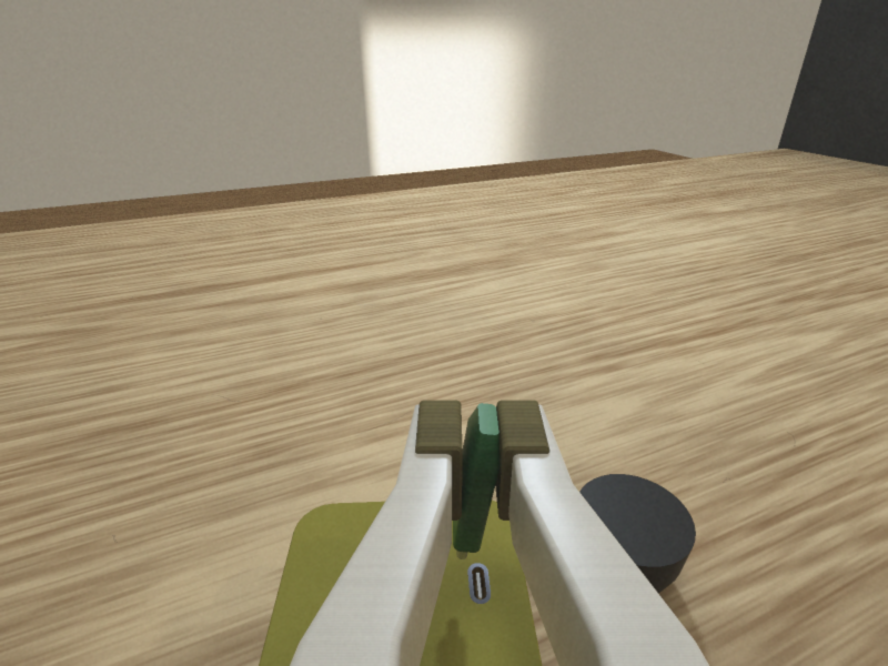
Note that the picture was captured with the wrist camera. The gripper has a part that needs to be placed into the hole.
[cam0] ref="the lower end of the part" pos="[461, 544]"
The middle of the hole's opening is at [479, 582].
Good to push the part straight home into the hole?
No. Tilt the part's top 7° to the left, pivoting on its lower end. Twist it 3° anticlockwise, as seen from its top. Move the part 0.4 cm to the right. Then guide it straight in.

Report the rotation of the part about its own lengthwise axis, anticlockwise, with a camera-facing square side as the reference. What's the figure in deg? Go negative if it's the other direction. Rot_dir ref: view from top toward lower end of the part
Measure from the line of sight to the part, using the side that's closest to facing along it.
11
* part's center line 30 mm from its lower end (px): [481, 450]
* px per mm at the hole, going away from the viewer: 3.7
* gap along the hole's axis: 1.3 cm
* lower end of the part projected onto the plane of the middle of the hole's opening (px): [460, 580]
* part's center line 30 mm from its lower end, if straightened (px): [463, 447]
